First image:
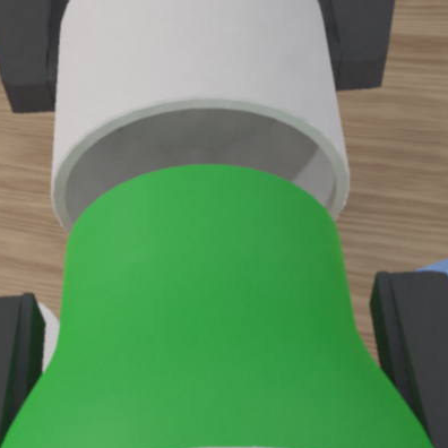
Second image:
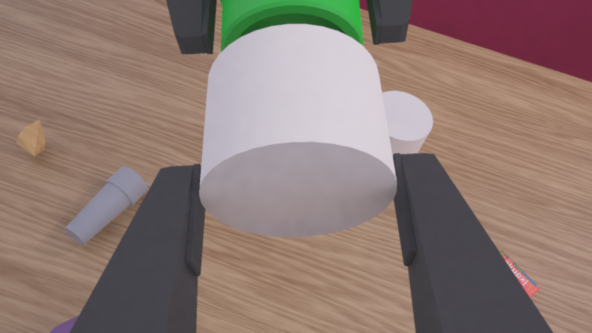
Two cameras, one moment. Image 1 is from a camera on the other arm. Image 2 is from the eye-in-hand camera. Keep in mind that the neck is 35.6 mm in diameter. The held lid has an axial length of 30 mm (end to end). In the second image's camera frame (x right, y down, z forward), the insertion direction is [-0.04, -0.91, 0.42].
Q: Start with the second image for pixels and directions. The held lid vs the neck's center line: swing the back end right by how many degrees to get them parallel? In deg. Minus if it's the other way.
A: 0

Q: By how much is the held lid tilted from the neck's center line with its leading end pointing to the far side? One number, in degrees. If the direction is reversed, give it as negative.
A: 7

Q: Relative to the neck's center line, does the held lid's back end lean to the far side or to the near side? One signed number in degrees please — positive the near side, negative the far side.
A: 7
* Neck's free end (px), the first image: (202, 259)
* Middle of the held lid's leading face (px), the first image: (200, 202)
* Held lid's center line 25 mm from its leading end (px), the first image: (193, 71)
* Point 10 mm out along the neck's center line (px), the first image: (200, 203)
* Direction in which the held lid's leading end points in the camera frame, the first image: [0.04, 0.86, -0.52]
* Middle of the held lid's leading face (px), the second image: (293, 88)
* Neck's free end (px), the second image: (292, 54)
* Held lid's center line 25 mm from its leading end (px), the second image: (297, 177)
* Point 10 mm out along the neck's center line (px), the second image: (293, 87)
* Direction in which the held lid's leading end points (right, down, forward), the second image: [-0.04, -0.85, 0.53]
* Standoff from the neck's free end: 10.3 mm
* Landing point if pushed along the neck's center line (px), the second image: (292, 54)
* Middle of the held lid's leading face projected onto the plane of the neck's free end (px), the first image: (203, 259)
